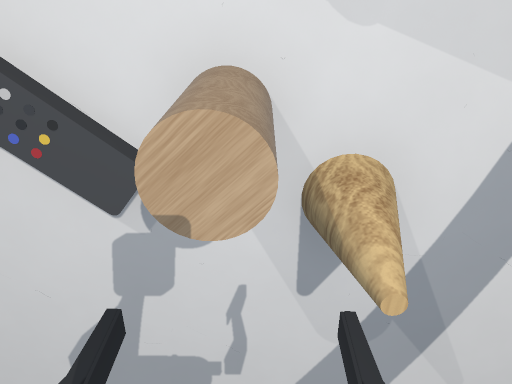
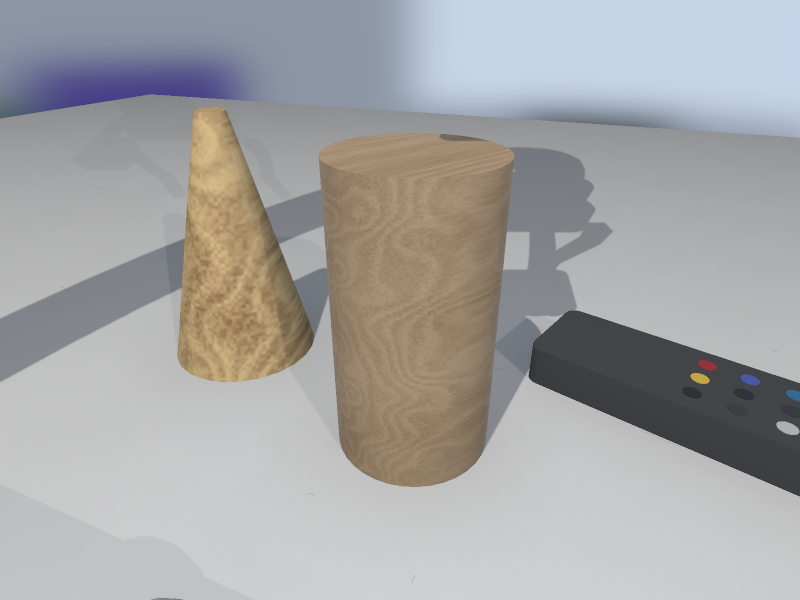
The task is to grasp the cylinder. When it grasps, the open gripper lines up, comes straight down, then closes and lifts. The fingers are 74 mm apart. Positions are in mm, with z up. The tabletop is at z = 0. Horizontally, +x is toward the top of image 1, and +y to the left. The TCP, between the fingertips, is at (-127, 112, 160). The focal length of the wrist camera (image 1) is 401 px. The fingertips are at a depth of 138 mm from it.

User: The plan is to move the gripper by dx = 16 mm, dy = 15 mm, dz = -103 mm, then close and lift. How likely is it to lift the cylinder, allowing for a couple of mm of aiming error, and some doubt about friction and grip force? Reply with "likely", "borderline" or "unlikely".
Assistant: borderline
